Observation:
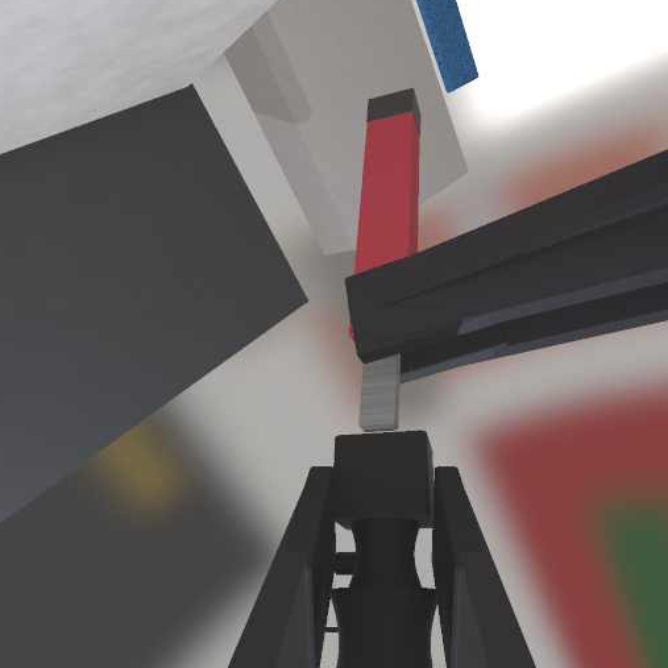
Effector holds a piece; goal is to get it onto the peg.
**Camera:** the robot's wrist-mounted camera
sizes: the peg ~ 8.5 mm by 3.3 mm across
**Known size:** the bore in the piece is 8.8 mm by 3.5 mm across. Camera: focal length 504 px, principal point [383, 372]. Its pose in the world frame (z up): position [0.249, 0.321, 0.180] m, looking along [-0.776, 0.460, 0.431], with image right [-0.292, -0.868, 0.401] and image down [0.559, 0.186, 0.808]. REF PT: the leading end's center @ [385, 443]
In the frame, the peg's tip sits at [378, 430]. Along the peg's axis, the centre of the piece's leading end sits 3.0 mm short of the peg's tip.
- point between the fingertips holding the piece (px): [384, 515]
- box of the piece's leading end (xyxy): [333, 429, 433, 455]
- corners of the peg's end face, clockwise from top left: [362, 430], [391, 428], [393, 430], [365, 432]
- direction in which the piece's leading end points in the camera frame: [0.01, -0.89, 0.45]
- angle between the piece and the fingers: 48.4°
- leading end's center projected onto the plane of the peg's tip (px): [386, 430]
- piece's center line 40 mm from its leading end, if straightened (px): [376, 643]
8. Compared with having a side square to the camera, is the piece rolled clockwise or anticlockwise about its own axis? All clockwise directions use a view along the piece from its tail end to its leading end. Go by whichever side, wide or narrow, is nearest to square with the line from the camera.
anticlockwise
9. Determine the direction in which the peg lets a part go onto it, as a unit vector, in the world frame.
[-0.86, 0.00, -0.51]
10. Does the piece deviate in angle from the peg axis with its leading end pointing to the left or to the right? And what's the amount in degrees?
left, 2.2°
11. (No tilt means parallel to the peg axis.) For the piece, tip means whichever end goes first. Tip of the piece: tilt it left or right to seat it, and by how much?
Right by 2.2°
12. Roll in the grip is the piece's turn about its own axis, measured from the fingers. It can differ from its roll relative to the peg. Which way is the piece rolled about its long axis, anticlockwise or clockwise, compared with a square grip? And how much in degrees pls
anticlockwise, 10.4°
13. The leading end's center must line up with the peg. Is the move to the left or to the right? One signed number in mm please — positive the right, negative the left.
-1.8
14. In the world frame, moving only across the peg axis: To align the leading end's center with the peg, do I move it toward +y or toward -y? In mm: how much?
+y, 1.5 mm
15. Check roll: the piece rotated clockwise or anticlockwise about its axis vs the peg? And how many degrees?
clockwise, 6.3°
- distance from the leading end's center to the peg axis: 1.8 mm
